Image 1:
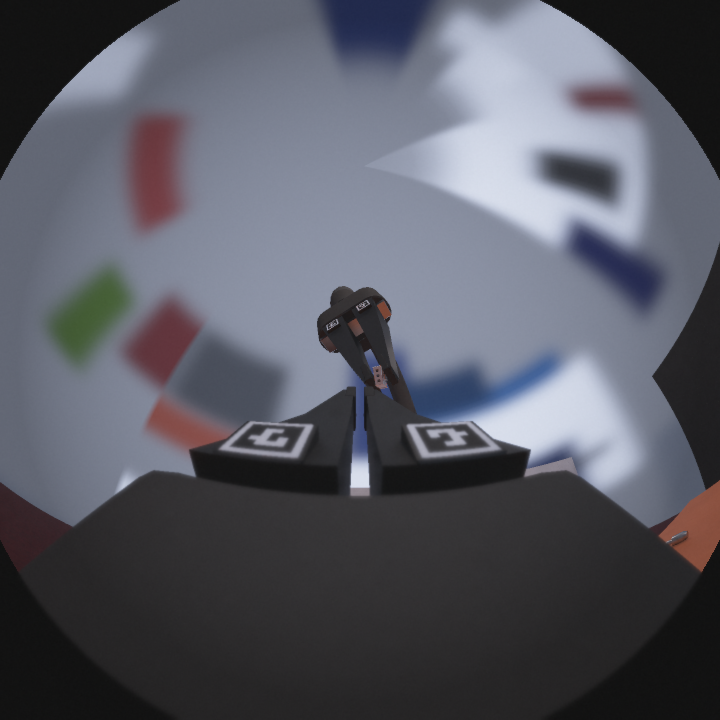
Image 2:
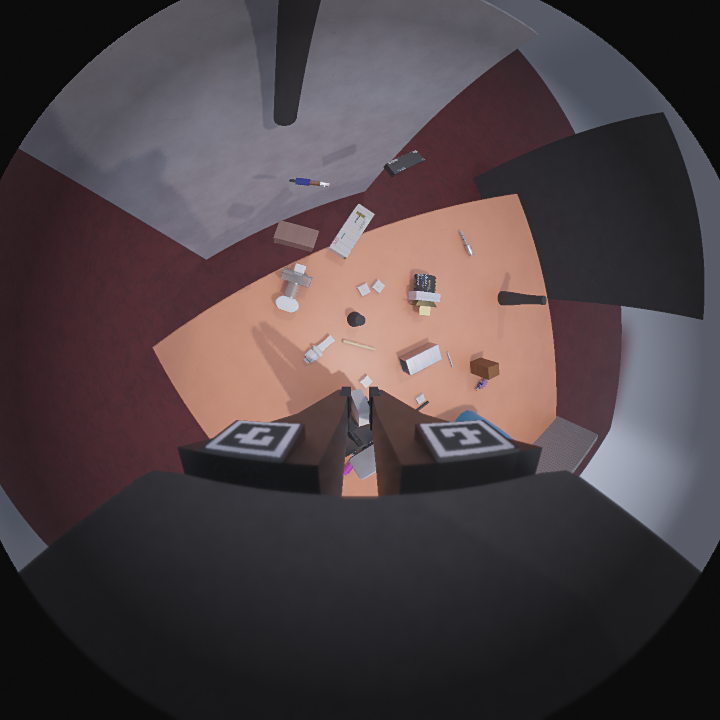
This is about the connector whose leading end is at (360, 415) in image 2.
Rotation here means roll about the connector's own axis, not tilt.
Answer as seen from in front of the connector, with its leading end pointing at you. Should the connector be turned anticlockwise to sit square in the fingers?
Yes

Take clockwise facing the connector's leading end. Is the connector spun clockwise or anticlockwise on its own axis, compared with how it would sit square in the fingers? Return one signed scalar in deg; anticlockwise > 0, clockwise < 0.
-20

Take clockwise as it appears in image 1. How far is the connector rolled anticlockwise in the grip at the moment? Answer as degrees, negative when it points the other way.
-20
